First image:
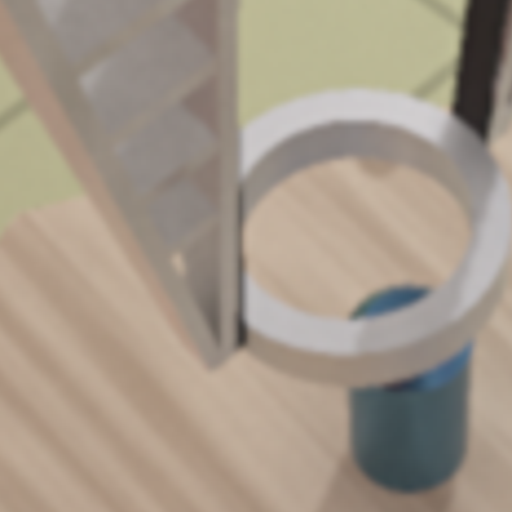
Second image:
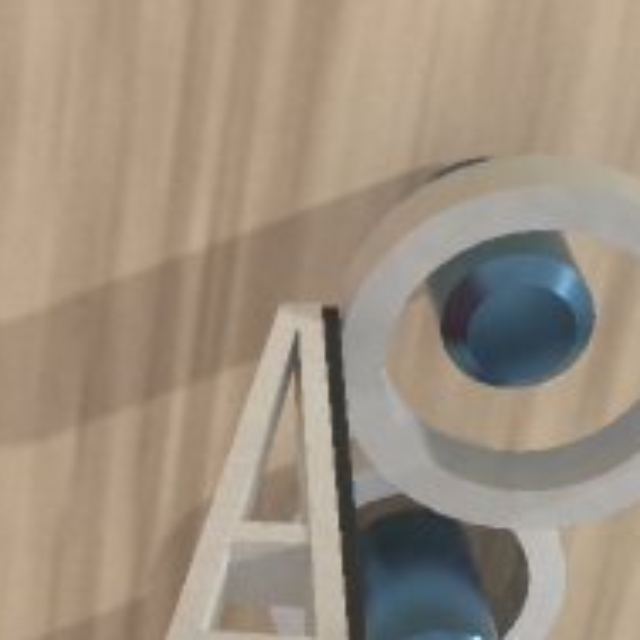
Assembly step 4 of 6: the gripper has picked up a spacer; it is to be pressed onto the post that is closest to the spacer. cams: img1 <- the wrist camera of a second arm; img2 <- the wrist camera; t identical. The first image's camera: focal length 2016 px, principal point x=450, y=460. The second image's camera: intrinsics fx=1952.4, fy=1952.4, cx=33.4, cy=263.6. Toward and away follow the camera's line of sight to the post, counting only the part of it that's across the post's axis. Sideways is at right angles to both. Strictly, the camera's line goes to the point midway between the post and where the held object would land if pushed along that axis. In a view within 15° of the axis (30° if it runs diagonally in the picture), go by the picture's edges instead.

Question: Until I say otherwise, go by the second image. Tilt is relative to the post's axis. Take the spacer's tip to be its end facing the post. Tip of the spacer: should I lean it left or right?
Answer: Left.
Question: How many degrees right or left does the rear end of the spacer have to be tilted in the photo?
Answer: 2° right.
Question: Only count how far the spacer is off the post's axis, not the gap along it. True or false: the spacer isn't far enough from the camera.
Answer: True
